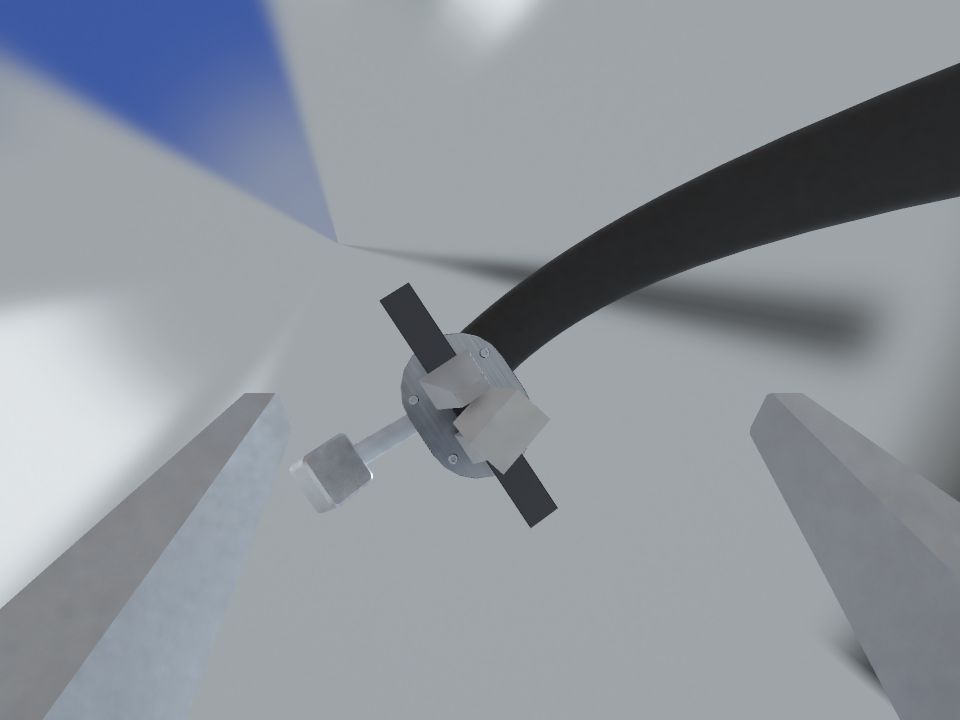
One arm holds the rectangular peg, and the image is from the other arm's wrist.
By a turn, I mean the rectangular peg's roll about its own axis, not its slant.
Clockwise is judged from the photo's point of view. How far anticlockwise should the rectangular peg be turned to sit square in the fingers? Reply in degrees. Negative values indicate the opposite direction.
-14.3
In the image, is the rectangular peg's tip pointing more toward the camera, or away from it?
toward
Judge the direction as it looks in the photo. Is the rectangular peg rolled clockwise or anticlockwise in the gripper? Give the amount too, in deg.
14.3 deg anticlockwise
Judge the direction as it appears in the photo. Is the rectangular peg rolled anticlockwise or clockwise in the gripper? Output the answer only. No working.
anticlockwise
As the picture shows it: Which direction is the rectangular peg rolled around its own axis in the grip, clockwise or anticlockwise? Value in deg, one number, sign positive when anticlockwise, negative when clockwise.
14.3
